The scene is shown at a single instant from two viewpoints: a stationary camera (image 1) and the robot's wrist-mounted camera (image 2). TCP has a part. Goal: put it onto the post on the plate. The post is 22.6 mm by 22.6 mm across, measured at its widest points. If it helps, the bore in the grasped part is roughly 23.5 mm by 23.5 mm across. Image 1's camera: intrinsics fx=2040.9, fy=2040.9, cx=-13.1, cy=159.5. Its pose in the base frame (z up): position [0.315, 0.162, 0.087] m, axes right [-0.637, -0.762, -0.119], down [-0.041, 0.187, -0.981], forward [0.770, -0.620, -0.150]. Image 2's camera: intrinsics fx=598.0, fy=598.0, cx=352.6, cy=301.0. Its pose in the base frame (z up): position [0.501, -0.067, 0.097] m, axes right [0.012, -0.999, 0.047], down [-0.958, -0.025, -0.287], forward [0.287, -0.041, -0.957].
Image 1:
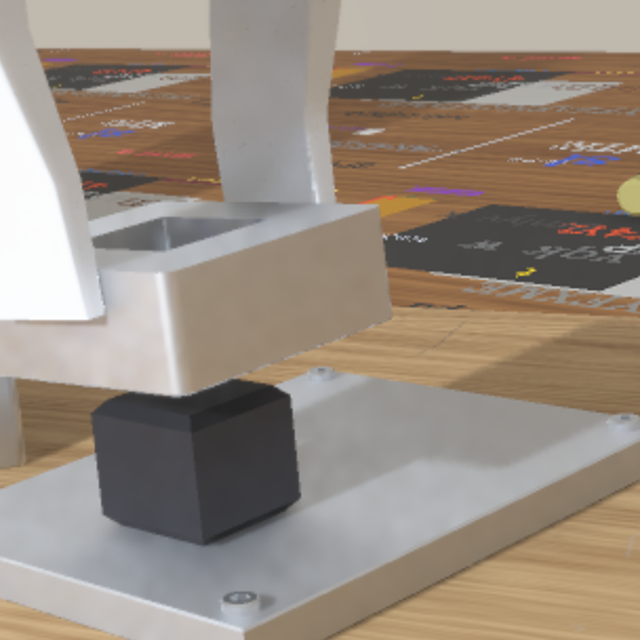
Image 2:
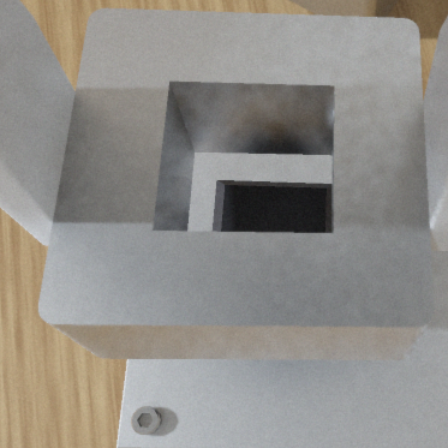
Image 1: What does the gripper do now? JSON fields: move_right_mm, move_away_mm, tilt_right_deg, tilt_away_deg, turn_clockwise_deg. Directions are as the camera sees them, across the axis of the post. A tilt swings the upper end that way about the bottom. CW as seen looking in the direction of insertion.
{"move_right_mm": 0.8, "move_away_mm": 1.1, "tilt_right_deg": 2, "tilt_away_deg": -2, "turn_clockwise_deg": 1}
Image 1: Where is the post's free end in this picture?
(188, 392)
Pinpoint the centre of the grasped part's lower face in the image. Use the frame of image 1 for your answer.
(178, 344)
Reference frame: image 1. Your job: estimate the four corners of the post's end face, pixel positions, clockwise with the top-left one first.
(106, 399), (188, 370), (271, 384), (189, 415)
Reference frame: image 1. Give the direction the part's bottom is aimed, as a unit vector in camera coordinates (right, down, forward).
[0.14, 0.98, 0.12]
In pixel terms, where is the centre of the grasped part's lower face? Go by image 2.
(260, 215)
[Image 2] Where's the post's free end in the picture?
(273, 233)
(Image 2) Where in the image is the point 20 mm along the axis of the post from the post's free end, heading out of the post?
(262, 179)
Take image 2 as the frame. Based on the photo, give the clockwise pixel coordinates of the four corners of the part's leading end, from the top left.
(127, 88), (403, 95), (414, 360), (89, 359)
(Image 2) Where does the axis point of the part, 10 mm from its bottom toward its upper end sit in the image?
(254, 184)
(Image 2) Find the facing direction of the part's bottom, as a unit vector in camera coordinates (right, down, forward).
[-0.05, 0.33, 0.94]
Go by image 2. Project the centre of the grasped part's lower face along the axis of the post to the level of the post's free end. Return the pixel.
(265, 234)
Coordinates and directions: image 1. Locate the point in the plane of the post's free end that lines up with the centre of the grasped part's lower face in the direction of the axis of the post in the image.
(184, 394)
